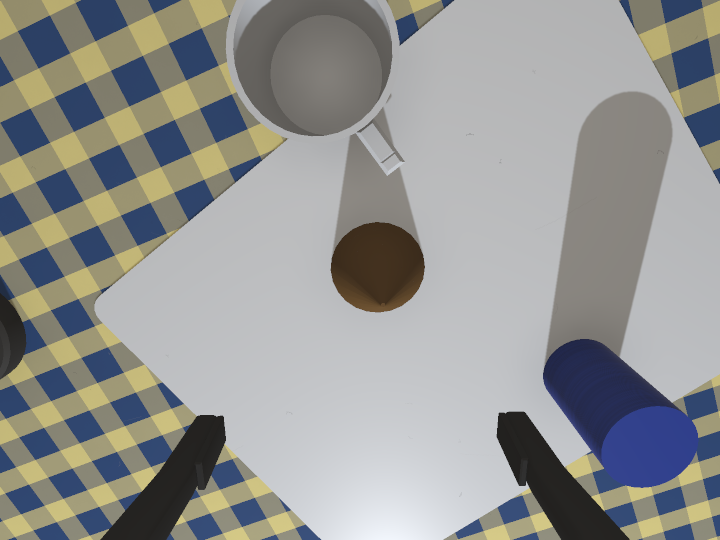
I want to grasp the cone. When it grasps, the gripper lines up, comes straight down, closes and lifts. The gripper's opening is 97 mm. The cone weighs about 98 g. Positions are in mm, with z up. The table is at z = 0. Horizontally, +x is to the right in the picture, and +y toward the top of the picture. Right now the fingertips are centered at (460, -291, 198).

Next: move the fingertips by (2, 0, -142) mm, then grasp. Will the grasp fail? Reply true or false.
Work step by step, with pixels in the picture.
Open fingertips: (288, 294) and (438, 292)
Their height above the table: 57 mm
Way in: clear.
The fingers overlap it by 22 mm from their tips.
Width at the pads: 20 mm
Once gripped, the pads press on it about 25° from head-on.
Weight: about 98 g
Center of mass: (378, 276), 0 mm horizontally from the middle of where it's gripped
The pads can hold that.
Answer: false

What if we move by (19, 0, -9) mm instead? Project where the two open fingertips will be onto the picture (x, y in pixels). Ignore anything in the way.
(283, 412) and (541, 409)

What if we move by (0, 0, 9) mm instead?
(217, 444) and (505, 441)
